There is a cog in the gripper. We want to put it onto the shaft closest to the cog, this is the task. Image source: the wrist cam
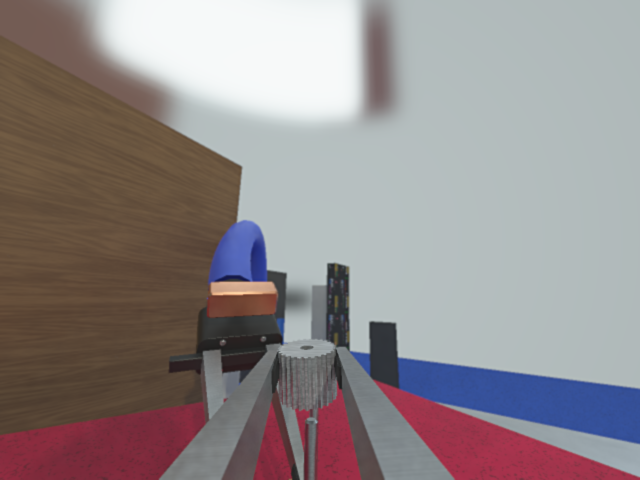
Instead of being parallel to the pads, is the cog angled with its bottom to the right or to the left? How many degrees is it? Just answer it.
0.0°

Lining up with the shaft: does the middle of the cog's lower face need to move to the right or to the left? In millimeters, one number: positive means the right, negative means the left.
1.6

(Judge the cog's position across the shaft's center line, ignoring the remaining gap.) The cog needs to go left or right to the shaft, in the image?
Right

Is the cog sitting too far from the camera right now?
No

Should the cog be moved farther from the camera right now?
Yes

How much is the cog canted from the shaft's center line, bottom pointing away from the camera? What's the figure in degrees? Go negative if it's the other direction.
9.1

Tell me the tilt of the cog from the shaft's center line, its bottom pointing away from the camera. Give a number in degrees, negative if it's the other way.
9.1

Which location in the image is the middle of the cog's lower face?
(308, 394)

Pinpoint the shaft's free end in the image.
(311, 419)

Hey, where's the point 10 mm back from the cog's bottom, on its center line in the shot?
(307, 370)

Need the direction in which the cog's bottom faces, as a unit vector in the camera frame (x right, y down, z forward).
[0.03, 1.00, -0.07]

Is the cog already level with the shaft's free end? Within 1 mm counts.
No

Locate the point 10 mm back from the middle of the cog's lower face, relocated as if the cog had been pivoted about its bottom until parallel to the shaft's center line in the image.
(308, 368)

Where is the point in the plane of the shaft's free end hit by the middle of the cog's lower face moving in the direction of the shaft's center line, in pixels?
(307, 428)
